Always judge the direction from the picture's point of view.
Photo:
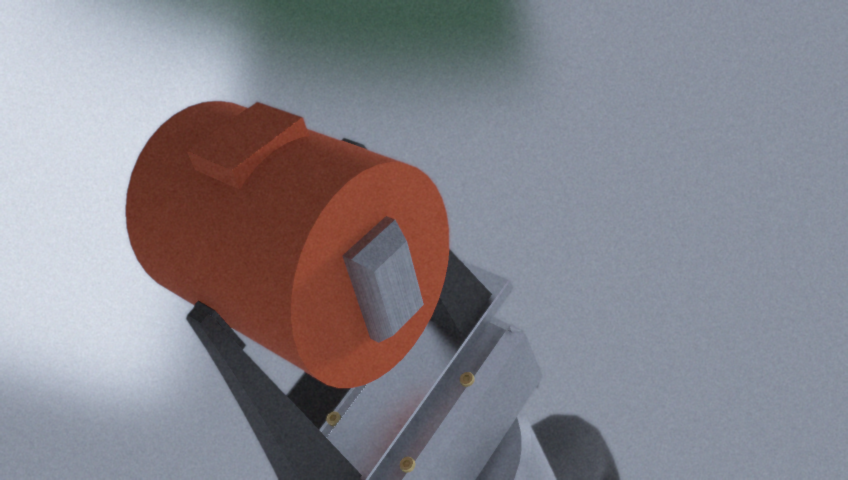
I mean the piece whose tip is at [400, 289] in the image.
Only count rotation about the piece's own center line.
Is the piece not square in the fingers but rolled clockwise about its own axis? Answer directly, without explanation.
Yes
